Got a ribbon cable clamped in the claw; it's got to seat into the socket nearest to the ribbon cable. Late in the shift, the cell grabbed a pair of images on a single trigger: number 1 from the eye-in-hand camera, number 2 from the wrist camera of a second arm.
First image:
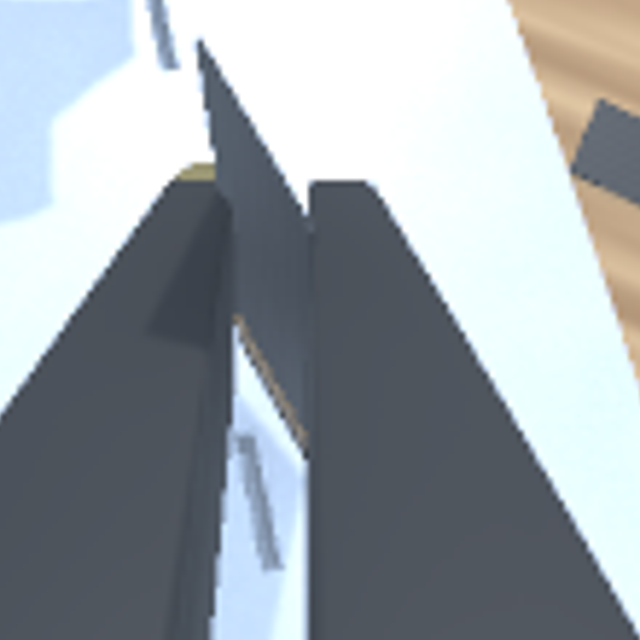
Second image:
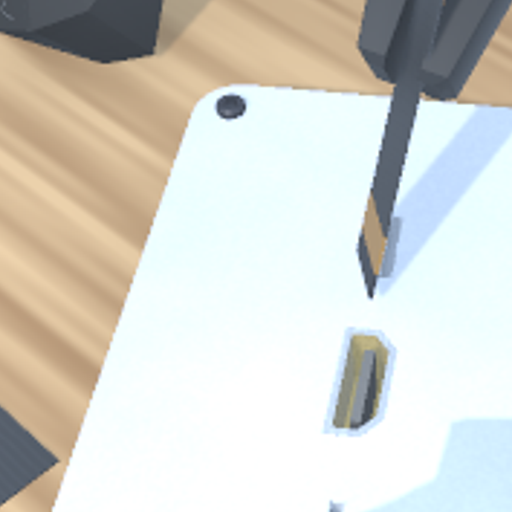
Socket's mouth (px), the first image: (259, 499)
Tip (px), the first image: (274, 399)
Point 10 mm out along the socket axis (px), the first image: (276, 445)
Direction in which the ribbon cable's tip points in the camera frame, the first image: [0.08, 0.23, 0.97]
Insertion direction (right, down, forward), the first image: [-0.07, 0.46, 0.89]
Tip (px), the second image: (364, 274)
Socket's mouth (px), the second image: (390, 245)
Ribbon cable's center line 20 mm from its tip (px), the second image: (393, 150)
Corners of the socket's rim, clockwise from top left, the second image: (391, 215), (401, 216), (389, 276), (379, 275)
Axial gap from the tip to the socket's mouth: 1.9 mm
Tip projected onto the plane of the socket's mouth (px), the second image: (364, 283)
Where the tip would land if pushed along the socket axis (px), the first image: (271, 410)
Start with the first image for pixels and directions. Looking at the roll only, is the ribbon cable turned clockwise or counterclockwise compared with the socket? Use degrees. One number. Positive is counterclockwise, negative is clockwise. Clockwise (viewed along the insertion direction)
18
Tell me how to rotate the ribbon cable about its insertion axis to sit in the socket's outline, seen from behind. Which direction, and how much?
Clockwise, 18 degrees
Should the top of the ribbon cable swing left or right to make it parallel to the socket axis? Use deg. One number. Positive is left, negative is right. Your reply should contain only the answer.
-4
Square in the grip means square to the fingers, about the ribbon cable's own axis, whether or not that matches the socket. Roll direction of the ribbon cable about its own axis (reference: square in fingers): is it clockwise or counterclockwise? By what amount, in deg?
29 degrees counterclockwise
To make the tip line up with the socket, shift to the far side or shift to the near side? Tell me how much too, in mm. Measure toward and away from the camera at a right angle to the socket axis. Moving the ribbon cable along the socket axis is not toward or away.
7.4 mm to the near side
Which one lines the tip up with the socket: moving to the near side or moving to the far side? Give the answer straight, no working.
Near side
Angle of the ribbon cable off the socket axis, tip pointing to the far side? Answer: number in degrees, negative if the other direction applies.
16
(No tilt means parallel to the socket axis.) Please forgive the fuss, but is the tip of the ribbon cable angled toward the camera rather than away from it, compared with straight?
No
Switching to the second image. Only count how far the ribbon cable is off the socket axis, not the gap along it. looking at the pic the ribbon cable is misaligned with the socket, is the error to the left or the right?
to the left
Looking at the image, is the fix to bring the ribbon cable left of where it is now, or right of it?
The fix is to bring it right.
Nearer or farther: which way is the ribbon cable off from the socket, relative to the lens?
Nearer
